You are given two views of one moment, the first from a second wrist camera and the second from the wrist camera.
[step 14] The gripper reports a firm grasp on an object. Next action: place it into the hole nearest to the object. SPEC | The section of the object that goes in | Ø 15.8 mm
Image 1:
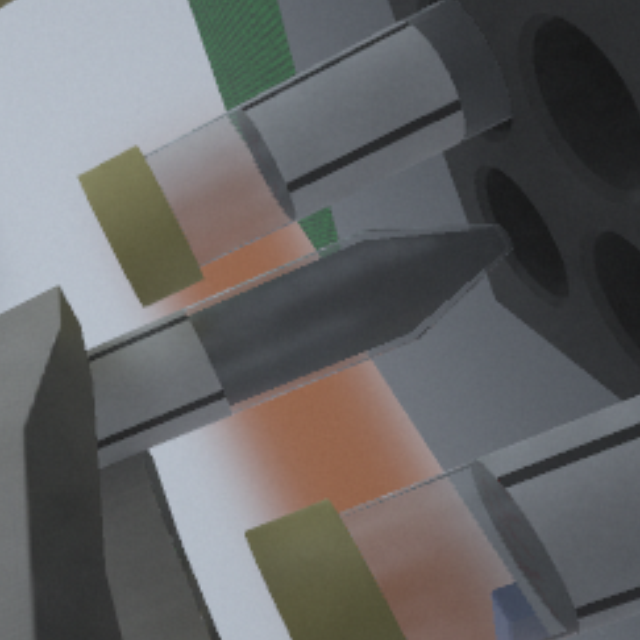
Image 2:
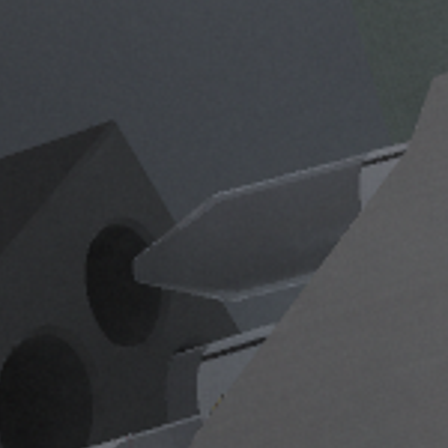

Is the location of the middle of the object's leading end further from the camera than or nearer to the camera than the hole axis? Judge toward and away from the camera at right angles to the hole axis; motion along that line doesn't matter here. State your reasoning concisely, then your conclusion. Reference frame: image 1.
Image 1: tip at [503, 237], hole at [519, 235]
Image 2: tip at [140, 269], hole at [130, 282]
Let g be the gap along the axis, d the offset away from image 1's camera, and s the offset downward in image 1
s ≈ -0.6 mm
In image 1 it looks 1.6 mm out along the axis: 0.96 g + 0.28 d = 1.6
In image 2 it looks -1.4 mm across the axis (down is positive): -0.87 d - 0.5 s = -1.4
Solving: g = 1.1 mm, d = 2.0 mm
Final answer: further
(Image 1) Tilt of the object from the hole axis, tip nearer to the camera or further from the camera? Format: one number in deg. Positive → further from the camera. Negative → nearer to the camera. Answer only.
2
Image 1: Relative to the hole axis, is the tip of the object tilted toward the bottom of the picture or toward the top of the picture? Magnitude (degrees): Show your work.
Tip at [503, 237]
50 mm back along its center line: [132, 392]
If it were straight, that would be at [137, 401]
The difference has a component of 10.1 px toward the top of the picture
At about 7.23 px/mm, that's 10.1 / 7.23 = 1.4 mm
Its rear end leans asin(1.4 / 50) = 2° that way, so its tip points toward the bottom of the picture
Final answer: down, 2°
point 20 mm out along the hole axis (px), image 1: [360, 307]
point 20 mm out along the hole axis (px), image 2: [252, 243]
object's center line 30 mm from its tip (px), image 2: [325, 220]
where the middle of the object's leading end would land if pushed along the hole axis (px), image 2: [134, 271]
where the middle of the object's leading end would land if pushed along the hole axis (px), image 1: [512, 233]
